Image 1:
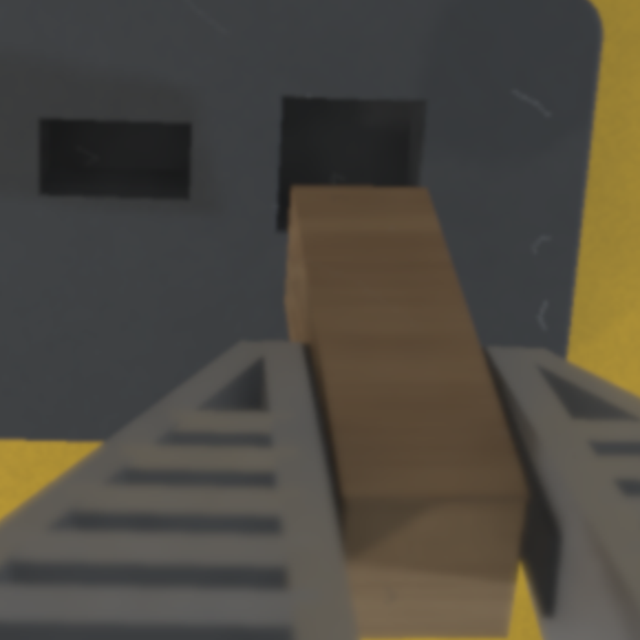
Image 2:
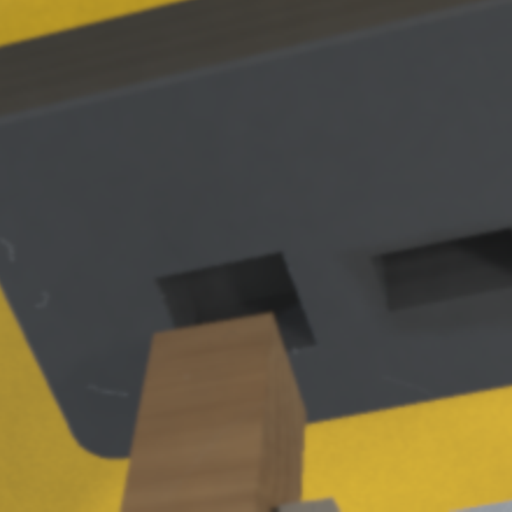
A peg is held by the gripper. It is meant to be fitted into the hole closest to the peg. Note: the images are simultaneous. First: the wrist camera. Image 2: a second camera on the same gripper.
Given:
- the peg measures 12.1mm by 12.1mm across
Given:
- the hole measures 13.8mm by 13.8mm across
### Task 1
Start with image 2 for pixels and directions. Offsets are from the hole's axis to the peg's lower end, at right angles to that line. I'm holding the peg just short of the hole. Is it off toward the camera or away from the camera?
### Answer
It's off toward the camera.
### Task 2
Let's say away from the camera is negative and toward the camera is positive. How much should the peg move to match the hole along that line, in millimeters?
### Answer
-3.5 mm
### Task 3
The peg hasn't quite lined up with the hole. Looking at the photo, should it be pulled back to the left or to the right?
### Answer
It should be pulled back to the right.
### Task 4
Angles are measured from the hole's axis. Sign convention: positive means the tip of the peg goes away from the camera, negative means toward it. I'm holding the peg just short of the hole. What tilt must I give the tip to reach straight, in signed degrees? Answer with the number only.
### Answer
-7
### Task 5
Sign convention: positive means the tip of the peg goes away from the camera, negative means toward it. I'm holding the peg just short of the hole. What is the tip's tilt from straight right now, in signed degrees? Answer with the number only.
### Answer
7
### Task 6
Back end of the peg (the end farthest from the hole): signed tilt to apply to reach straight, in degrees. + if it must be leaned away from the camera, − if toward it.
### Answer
7°
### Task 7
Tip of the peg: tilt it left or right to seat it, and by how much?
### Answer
Left by 5°
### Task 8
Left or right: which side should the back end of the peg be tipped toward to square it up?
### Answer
Right
